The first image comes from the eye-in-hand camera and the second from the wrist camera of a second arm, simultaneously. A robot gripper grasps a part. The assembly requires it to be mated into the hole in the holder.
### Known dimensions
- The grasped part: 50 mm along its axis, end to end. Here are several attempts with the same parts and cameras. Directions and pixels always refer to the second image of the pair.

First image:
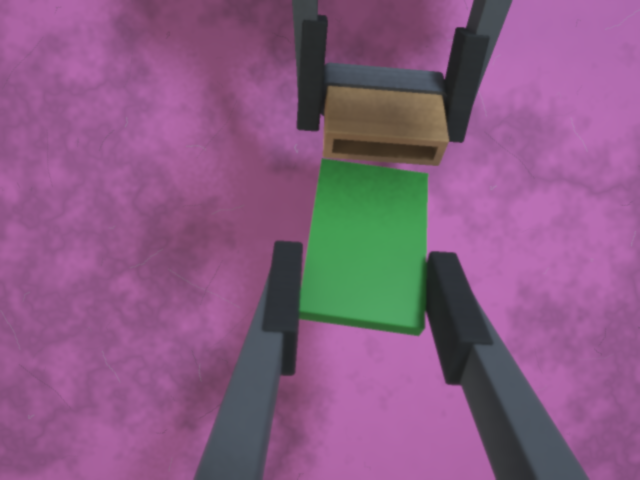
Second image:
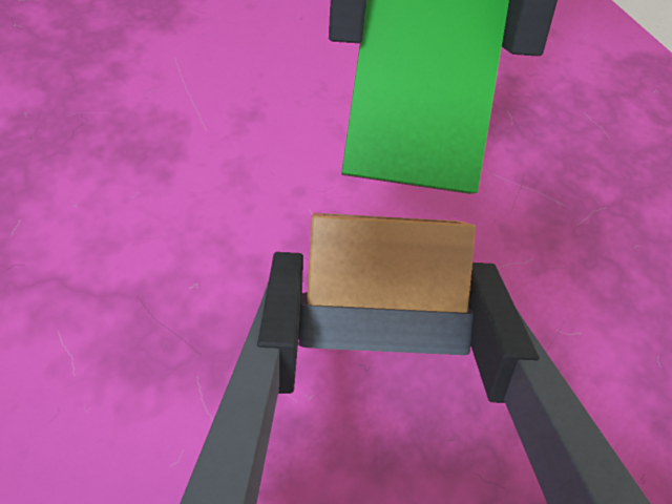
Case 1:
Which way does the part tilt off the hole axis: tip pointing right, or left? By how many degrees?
left, 4°

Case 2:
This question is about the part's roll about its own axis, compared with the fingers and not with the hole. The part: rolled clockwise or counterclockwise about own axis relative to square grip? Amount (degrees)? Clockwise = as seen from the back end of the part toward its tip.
0°

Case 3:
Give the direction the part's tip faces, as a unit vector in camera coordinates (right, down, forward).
[-0.14, 0.99, 0.07]

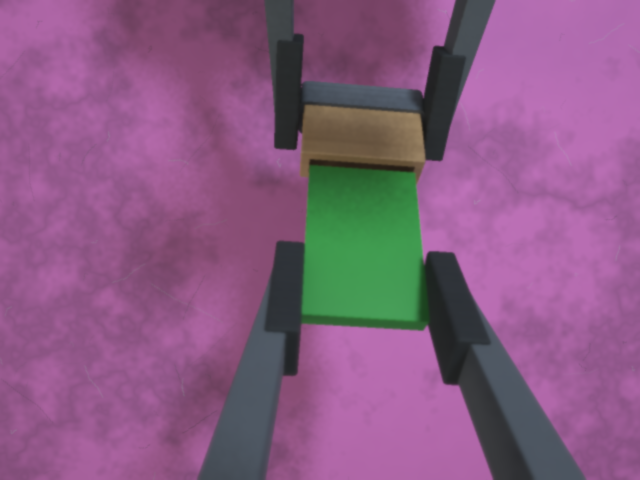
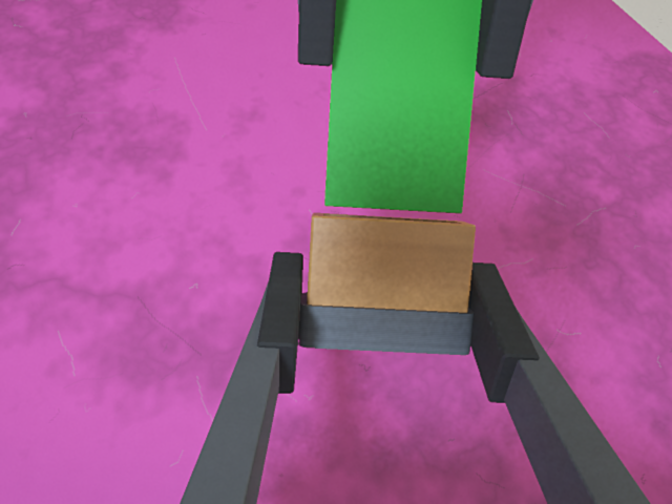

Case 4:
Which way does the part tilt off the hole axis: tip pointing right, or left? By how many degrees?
0°

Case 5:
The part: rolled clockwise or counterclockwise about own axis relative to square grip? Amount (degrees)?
0°

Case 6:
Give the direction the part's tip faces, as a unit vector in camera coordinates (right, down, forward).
[-0.06, 0.99, 0.14]

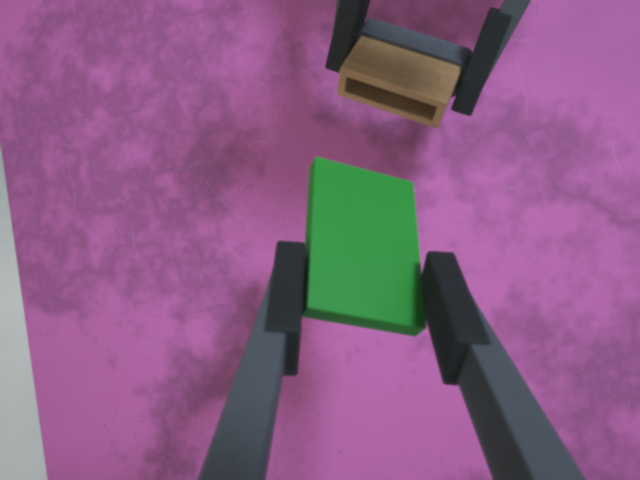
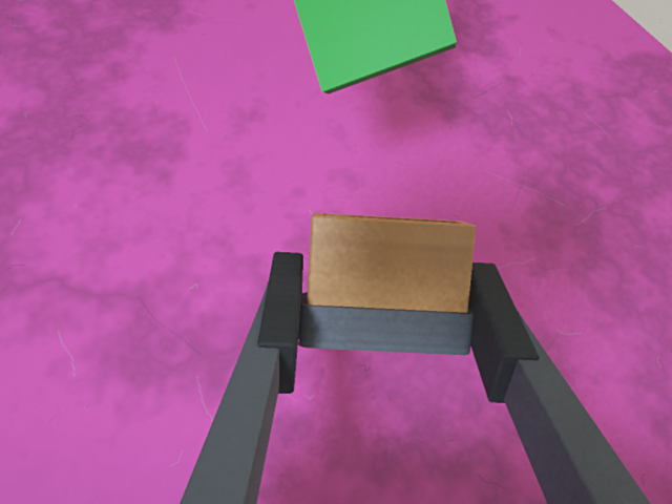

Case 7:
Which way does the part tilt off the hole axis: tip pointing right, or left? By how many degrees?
right, 21°

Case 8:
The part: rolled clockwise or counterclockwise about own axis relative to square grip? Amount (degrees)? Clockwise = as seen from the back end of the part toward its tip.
clockwise, 15°

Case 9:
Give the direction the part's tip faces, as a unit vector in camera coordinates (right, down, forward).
[0.30, 0.94, 0.13]

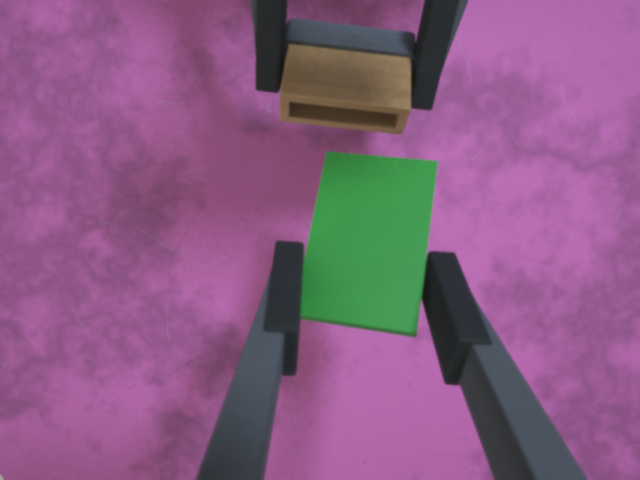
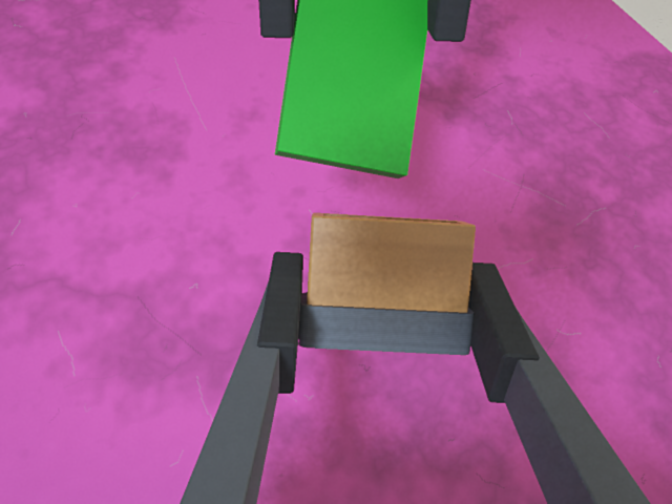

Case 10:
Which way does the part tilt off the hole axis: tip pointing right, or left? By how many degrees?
left, 4°

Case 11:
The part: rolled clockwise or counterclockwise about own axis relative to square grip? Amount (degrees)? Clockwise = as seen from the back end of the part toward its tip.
counterclockwise, 13°

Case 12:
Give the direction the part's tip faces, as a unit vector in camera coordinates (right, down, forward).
[-0.14, 0.99, -0.03]

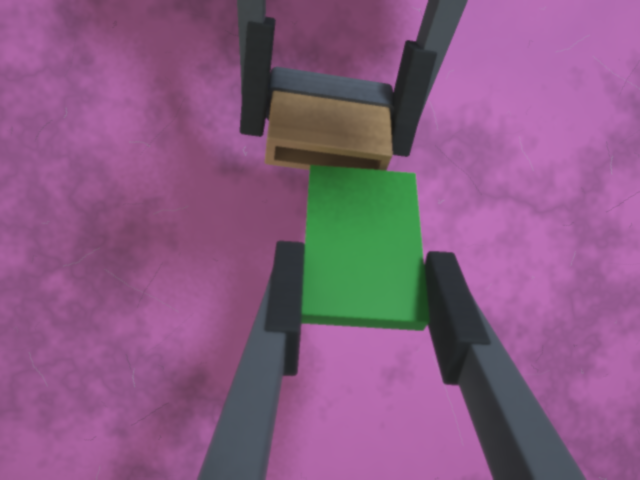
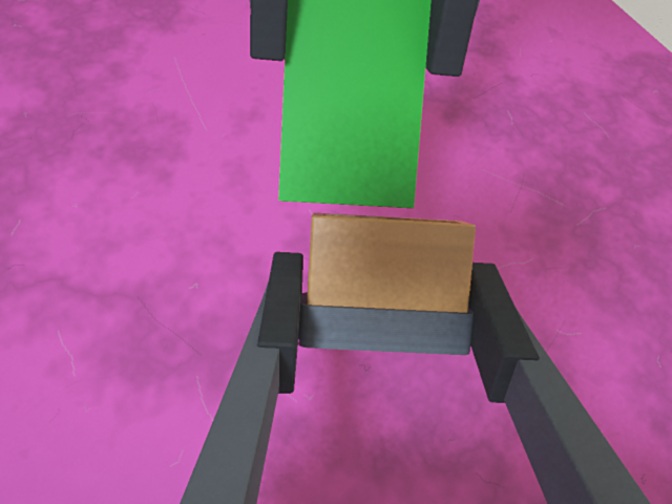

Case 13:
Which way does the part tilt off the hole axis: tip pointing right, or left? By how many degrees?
0°

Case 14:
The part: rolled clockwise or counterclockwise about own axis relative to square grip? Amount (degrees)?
0°

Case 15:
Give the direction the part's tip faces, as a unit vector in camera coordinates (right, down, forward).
[-0.06, 0.99, 0.14]

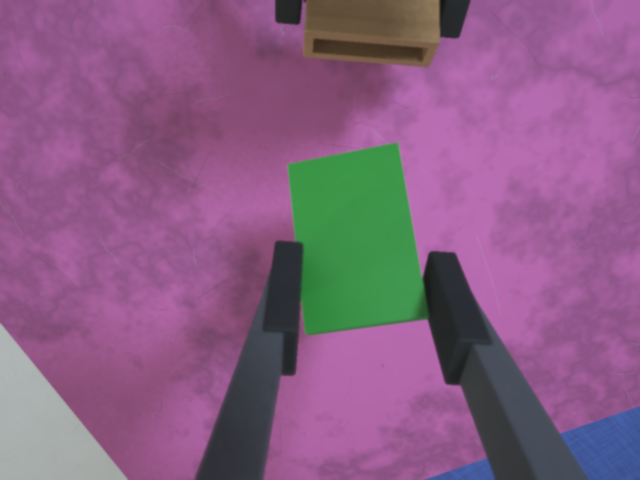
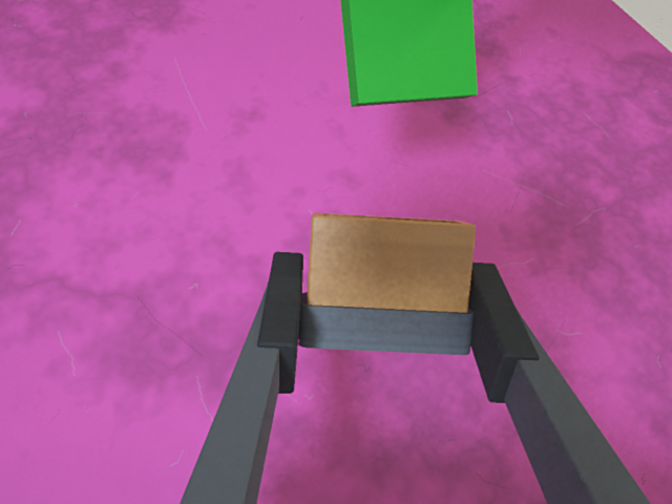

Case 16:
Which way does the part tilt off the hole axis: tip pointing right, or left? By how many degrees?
right, 9°

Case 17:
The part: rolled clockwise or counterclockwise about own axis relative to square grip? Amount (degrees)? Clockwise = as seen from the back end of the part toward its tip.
counterclockwise, 15°

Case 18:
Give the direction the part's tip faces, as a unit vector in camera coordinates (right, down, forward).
[0.10, 0.98, 0.17]
